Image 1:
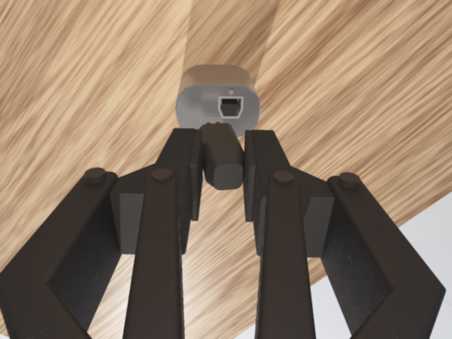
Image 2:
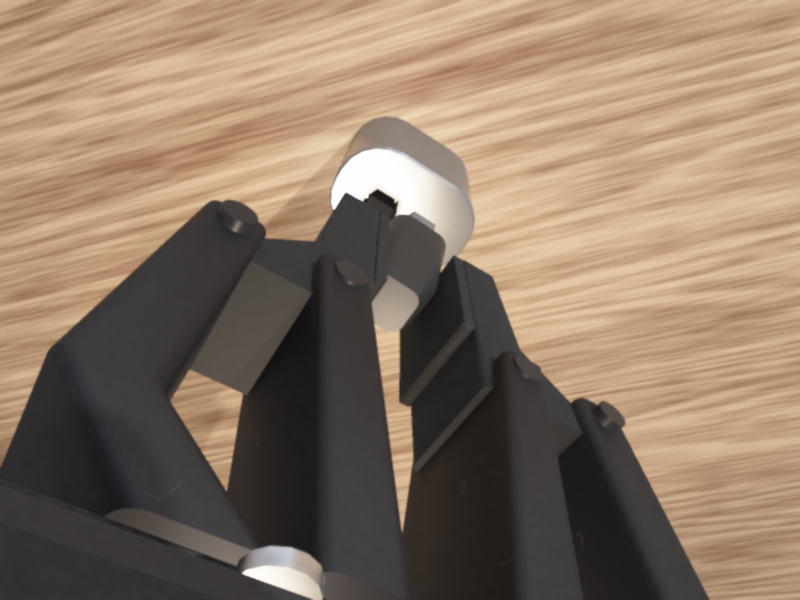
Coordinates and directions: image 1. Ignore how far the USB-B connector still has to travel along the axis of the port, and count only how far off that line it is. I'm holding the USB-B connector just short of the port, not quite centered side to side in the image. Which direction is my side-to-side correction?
Rightward.

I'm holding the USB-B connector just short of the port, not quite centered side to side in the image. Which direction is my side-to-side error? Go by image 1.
Leftward.

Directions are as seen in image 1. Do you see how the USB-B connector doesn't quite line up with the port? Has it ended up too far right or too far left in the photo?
It's ended up too far left.

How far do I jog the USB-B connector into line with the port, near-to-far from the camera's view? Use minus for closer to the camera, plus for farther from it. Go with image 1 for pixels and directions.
-2.8 mm

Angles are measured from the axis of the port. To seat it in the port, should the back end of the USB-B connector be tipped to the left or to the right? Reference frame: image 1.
left

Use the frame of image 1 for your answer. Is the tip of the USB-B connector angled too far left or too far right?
Too far left

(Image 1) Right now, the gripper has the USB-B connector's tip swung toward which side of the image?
Left
